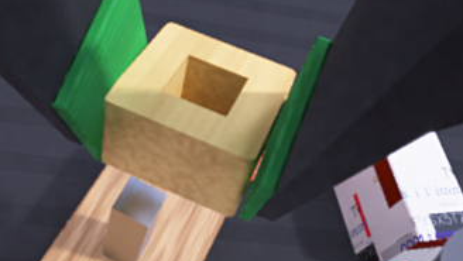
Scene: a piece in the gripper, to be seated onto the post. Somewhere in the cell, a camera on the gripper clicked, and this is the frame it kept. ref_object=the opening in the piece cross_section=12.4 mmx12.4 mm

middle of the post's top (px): [139, 201]
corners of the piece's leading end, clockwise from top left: [160, 83], [274, 129], [232, 220], [98, 161]
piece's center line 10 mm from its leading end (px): [201, 108]
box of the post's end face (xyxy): [111, 175, 167, 227]
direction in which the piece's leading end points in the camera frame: [-0.16, 0.64, 0.75]
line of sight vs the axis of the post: 27°
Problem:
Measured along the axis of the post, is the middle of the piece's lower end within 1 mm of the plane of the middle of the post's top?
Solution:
no
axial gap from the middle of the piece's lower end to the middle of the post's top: 26 mm
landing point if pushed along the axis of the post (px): [169, 200]
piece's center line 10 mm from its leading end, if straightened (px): [203, 116]
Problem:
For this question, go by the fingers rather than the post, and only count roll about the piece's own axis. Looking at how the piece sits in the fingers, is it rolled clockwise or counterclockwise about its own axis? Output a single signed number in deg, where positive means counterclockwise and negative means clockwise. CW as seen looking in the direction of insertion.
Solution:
-4
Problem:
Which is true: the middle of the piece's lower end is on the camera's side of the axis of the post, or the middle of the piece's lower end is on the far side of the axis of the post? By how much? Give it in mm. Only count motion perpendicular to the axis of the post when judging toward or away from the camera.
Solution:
3 mm to the far side
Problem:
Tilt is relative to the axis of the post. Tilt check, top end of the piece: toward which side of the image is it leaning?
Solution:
Left
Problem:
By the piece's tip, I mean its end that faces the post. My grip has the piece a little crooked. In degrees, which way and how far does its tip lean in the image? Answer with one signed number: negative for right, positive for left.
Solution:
-6°
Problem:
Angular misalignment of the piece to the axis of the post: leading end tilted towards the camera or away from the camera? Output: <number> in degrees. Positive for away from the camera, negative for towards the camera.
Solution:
-10
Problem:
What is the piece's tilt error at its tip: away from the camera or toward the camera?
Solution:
The tip is off by 10° toward the camera.
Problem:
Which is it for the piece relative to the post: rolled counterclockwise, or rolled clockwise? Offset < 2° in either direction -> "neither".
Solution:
neither
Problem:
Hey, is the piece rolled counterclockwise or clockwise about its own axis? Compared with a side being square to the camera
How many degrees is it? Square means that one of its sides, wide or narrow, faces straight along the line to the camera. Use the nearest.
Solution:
13° clockwise
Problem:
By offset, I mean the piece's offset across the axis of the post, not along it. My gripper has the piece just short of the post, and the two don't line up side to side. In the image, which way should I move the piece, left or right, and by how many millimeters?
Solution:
Left, 7 mm
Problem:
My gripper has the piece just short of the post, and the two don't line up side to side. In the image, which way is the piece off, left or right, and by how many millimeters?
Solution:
Right, 7 mm
